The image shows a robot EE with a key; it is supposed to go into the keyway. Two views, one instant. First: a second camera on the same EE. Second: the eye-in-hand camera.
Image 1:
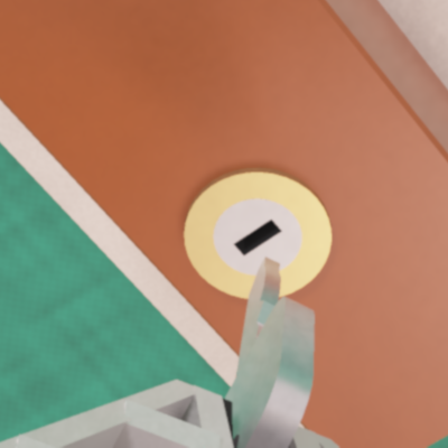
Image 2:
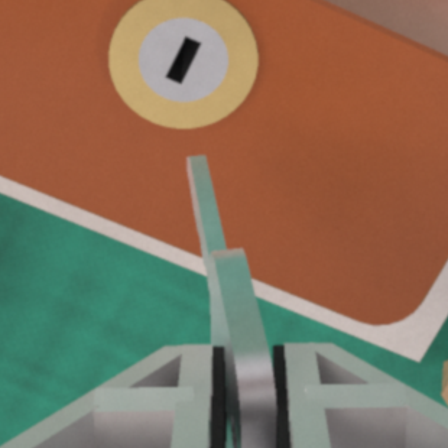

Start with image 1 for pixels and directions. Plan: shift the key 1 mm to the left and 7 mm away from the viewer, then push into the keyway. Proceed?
No. Tilt the key's tail end 3° to the right and 10° away from the viewer, pivoting on its leading end. Twist it 27° clockwise, as seen from its tail end. Then make that move, and guide it straight in.
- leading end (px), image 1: [269, 266]
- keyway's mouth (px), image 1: [257, 237]
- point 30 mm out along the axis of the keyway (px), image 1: [255, 382]
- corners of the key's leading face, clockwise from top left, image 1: [265, 256], [279, 263], [273, 276], [258, 269]
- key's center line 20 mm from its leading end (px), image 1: [259, 344]
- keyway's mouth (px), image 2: [183, 60]
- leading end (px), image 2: [194, 163]
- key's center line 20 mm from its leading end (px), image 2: [217, 272]
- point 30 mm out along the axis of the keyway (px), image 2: [176, 160]
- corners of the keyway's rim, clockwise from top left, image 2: [185, 35], [201, 43], [181, 84], [165, 77]
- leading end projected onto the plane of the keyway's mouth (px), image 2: [196, 105]
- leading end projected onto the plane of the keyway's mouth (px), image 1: [268, 194]
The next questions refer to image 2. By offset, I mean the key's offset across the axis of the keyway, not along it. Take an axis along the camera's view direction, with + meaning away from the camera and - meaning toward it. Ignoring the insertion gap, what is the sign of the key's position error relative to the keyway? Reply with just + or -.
+
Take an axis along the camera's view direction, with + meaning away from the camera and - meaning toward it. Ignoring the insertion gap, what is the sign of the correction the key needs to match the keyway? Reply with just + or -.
-
